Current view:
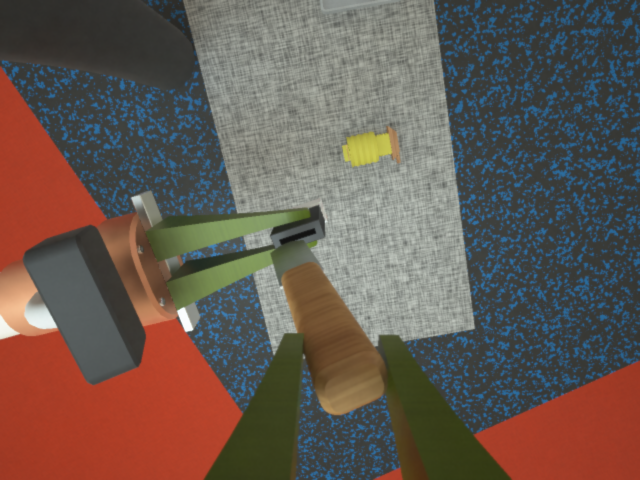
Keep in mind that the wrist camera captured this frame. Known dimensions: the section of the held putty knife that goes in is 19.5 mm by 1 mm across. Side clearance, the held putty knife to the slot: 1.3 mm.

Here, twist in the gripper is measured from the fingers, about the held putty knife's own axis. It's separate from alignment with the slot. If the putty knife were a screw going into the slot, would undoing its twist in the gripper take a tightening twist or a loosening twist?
It would take a tightening twist of 20.9 degrees.
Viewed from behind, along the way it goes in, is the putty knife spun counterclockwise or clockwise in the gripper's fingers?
counterclockwise
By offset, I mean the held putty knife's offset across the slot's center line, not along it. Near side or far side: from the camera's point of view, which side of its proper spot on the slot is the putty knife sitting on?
Far side
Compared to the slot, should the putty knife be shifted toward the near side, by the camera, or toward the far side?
Toward the near side, 3.4 mm.
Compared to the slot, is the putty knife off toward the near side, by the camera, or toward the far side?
Toward the far side, 3.4 mm.
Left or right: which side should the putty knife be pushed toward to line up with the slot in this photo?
right
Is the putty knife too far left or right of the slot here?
left
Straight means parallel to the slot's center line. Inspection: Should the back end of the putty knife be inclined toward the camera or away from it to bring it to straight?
The back end should be inclined 6.9° away from the camera.
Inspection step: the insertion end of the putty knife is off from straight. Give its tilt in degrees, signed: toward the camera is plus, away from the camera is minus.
-6.9°
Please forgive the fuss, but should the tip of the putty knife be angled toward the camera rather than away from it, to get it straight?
Yes
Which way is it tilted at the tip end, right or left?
left
